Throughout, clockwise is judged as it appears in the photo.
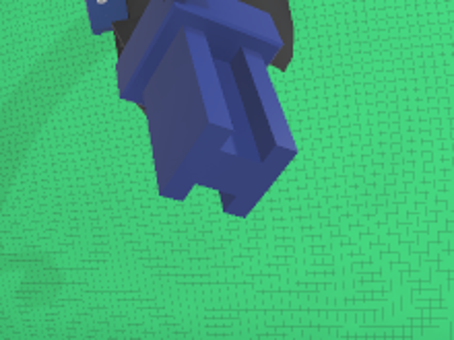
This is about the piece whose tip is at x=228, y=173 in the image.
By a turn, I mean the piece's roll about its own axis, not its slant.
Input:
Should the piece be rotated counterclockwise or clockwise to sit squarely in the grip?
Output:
Counterclockwise
